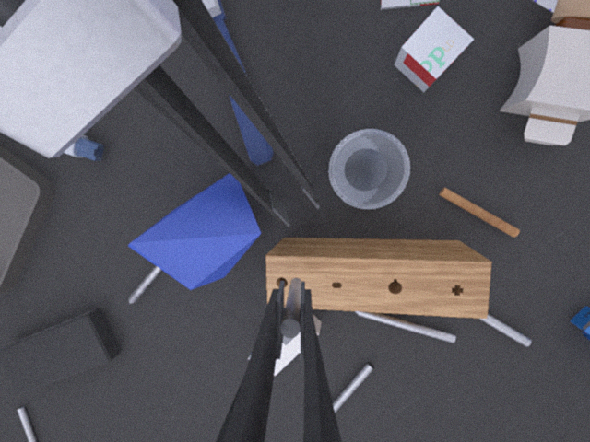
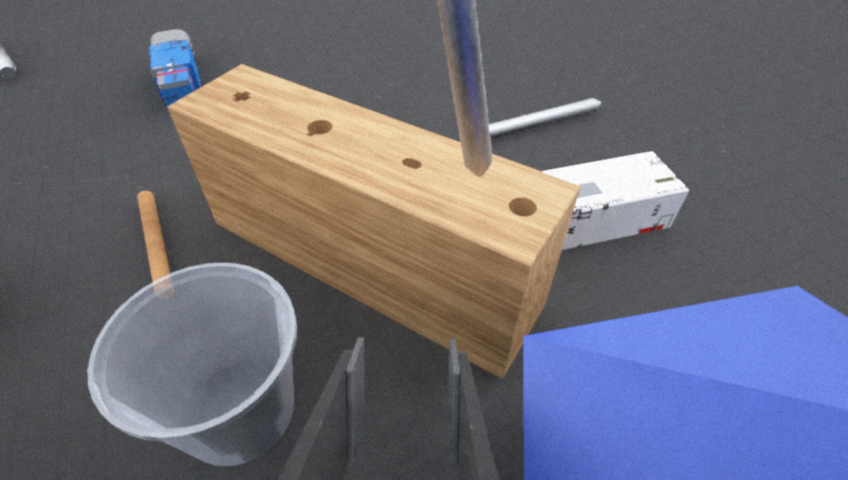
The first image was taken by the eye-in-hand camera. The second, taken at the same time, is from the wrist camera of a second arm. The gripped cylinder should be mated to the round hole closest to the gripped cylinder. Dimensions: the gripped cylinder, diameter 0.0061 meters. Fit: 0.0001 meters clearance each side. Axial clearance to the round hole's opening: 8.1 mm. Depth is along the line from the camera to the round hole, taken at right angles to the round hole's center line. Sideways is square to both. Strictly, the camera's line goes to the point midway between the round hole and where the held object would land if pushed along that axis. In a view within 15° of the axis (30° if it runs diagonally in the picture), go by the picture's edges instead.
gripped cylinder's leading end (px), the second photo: (480, 173)
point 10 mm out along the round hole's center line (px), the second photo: (529, 172)
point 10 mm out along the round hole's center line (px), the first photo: (277, 289)
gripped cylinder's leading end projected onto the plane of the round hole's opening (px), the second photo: (477, 201)
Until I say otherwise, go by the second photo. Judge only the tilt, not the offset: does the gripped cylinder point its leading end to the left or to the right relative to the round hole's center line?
right
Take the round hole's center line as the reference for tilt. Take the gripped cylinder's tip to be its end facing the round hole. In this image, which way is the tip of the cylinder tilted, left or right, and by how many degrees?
Right, 10 degrees
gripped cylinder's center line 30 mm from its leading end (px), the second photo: (462, 46)
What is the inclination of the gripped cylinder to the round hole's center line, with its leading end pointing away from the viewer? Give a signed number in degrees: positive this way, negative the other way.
4
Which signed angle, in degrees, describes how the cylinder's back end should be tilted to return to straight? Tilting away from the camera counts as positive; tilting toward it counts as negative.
+4°
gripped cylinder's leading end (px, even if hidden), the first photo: (296, 282)
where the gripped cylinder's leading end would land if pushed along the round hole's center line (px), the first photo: (299, 276)
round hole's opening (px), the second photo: (522, 206)
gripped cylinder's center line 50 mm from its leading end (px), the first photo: (292, 312)
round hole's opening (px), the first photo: (281, 282)
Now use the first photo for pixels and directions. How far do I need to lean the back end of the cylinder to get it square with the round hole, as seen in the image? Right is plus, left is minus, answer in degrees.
-3°
